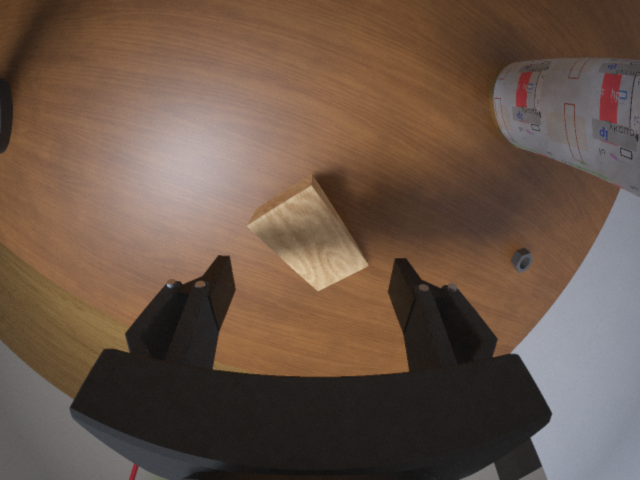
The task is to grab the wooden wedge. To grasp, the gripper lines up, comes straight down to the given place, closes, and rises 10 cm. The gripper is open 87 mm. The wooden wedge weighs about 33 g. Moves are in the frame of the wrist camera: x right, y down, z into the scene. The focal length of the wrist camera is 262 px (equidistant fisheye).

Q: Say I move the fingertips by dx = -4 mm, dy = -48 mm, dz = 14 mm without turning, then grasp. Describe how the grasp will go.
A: It slips out as the fingers close.
